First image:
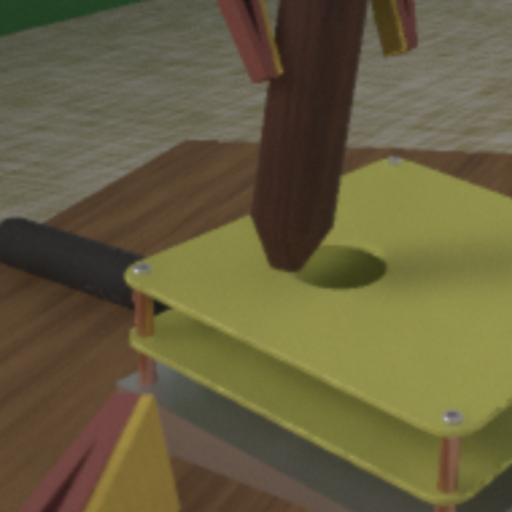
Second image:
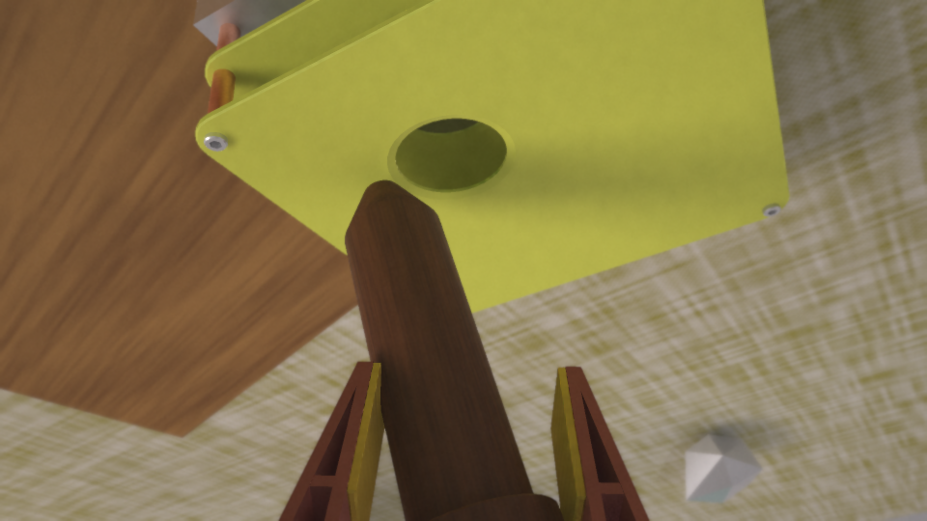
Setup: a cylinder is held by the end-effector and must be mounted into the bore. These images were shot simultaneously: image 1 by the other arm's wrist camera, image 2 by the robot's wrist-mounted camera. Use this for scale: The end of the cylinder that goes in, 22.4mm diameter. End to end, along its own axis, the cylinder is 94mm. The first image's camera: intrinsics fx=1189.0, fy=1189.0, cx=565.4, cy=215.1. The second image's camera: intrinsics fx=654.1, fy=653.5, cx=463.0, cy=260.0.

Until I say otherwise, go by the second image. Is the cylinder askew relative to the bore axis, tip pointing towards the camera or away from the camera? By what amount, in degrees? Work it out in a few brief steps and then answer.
If it were straight, the cylinder would be seen about 52° from end-on
It's seen about 46° from end-on
Its rear end leans 52 - 46 = 6° towards the camera, so its tip points away from the camera
Final answer: away, 6°
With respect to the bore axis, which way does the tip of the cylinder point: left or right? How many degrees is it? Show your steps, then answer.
Tip at (382, 193)
50 mm back along its center line: (431, 370)
If it were straight, that would be at (390, 390)
The difference has a component of 43.3 px right
At about 5.03 px/mm, that's 43.3 / 5.03 = 8.6 mm
Its rear end leans asin(8.6 / 50) = 10° that way, so its tip points left
Final answer: left, 10°
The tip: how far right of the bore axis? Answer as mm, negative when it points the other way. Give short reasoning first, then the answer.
Tip at (382, 193), bore at (451, 160)
Gap along the axis ≈ 4.6 mm
Pushed straight in, it lands at (381, 178)
Its miss has a component of 71.7 px left
Scale that way ≈ 4.12 px/mm
Offset = 71.7 / 4.12 = 17.4 mm
Final answer: -17.4
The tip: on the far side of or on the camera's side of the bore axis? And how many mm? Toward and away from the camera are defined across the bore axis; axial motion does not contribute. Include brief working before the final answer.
The second image: tip at (382, 193), bore at (451, 160)
The first image: tip at (285, 266), bore at (339, 263)
Let g be the gap along the axis, d the offset away from the second image's camera, and s the offset to the right in the second image
s ≈ -17.4 mm
In the second image it looks 5.9 mm out along the axis: 0.77 g + 0.64 d + 0.05 s = 5.9
In the first image it looks -1.0 mm out along the axis: 0.88 g - 0.44 d + 0.17 s = -1.0
Solving: g = 4.7 mm, d = 4.9 mm
Final answer: far side, 4.9 mm
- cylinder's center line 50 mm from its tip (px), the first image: (311, 88)
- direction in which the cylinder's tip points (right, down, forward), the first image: [-0.19, 0.95, 0.24]
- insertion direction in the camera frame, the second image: [-0.10, -0.85, 0.52]
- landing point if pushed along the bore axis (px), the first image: (285, 281)
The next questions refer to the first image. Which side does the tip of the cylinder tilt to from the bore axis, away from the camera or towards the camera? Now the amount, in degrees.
towards, 10°
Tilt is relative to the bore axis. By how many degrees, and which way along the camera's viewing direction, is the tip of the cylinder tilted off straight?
10° toward the camera
